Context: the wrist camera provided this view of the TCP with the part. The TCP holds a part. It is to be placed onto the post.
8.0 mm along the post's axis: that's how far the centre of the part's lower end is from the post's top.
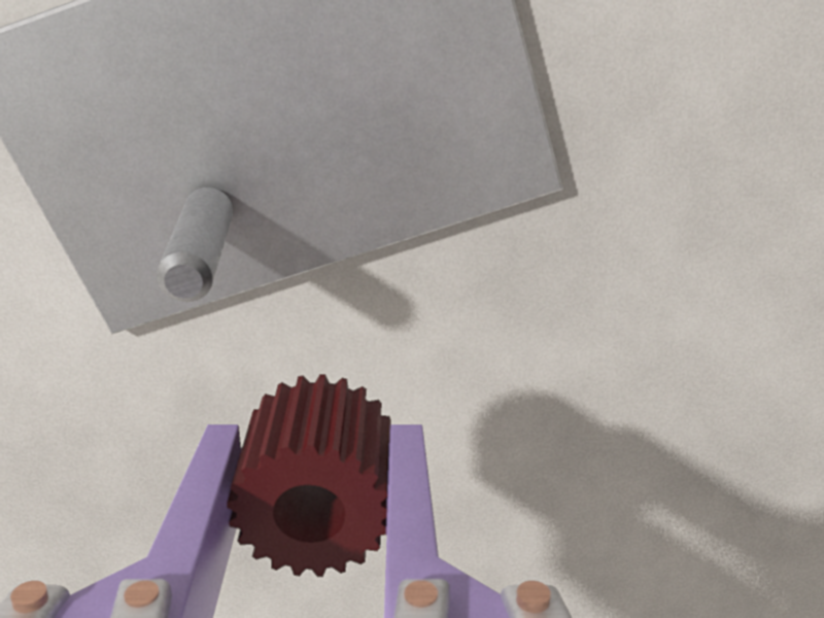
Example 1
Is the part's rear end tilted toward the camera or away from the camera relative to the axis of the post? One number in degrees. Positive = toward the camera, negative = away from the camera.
1

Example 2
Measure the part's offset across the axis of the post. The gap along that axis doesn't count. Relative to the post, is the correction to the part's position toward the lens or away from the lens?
Toward the lens

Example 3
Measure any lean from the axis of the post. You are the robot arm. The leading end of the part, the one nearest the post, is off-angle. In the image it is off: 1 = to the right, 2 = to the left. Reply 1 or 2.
1

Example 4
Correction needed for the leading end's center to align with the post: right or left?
Left

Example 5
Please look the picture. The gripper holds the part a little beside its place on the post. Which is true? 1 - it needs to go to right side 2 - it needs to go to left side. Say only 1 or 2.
2
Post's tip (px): [183, 281]
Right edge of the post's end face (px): [202, 285]
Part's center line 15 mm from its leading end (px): [313, 485]
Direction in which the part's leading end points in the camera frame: [0.00, -0.44, 0.90]
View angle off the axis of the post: 29 deg
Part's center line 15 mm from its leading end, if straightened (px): [318, 487]
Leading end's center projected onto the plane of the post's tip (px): [322, 412]
